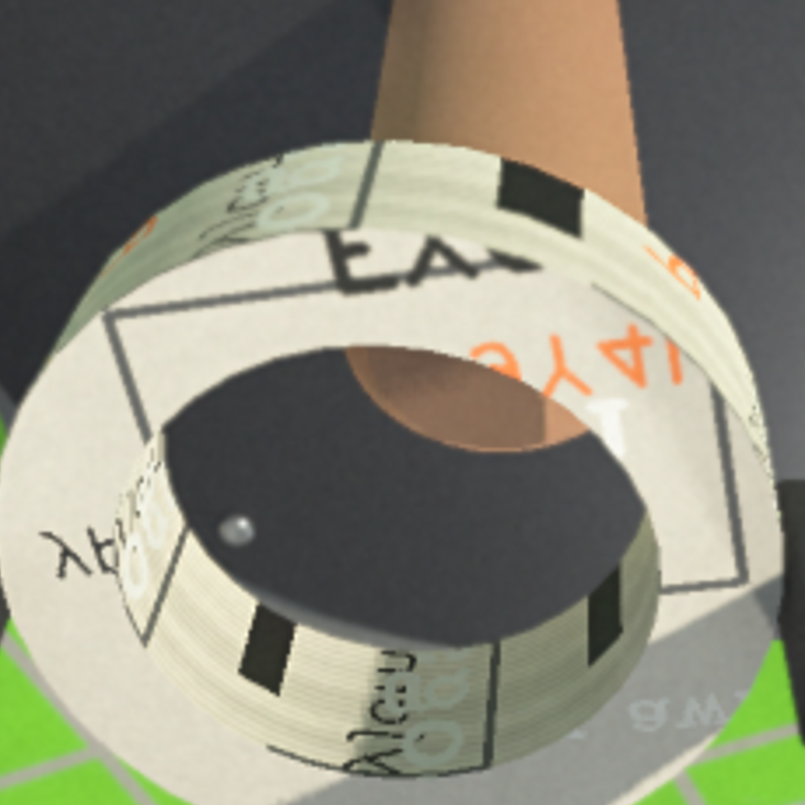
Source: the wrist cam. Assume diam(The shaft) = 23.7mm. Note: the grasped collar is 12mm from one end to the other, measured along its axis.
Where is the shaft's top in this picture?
(499, 344)
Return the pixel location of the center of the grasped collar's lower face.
(406, 461)
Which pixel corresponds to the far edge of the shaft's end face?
(491, 448)
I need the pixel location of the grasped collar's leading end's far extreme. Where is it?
(395, 724)
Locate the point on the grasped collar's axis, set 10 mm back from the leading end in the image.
(389, 559)
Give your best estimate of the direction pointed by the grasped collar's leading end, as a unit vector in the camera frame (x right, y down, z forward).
[0.04, -0.44, 0.90]
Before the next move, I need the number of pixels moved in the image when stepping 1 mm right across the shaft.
13.6
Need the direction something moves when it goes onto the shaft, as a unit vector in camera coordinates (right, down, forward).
[0.00, -0.51, 0.86]
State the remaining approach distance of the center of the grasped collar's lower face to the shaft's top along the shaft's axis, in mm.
12.1 mm
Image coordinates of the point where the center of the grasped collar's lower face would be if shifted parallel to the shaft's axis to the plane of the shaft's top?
(417, 353)
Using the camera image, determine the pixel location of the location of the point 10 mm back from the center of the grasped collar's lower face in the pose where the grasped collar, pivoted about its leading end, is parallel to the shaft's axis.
(397, 568)
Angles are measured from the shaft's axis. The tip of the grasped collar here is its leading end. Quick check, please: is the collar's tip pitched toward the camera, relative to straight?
No
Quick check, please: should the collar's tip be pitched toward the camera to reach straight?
Yes
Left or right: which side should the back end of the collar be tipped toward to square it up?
Right
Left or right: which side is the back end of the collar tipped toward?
Left
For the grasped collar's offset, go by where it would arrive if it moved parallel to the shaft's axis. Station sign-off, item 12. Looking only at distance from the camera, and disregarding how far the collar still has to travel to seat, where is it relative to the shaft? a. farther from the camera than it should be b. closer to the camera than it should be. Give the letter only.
a
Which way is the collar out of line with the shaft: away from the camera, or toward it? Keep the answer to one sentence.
It is out of line away from the camera.
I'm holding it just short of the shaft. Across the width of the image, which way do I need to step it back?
To the right.
